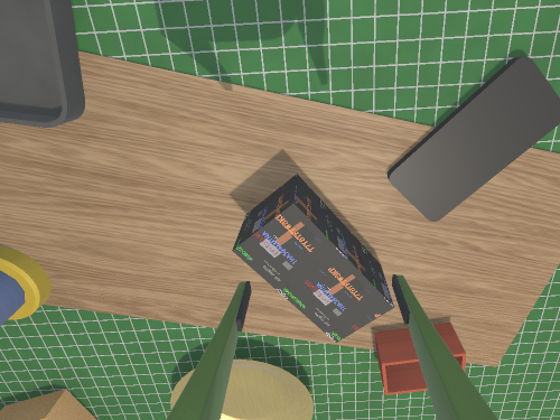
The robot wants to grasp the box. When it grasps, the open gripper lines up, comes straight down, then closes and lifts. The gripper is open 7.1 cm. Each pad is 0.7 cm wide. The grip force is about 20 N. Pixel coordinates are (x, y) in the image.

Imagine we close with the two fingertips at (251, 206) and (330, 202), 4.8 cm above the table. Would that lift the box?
No
